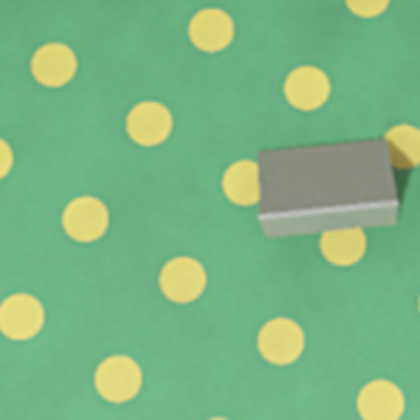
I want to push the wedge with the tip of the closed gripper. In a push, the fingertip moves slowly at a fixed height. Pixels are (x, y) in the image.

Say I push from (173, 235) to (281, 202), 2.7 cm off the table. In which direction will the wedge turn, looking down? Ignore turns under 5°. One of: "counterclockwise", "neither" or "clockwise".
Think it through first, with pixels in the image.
In the image, it goes mostly right.
The center of mass is at (327, 194). Projected to the push's height, it's at (326, 189).
The push's line passes through the center of mass.
Pushing right, through the center of mass, slides it with almost no turn.
Answer: neither
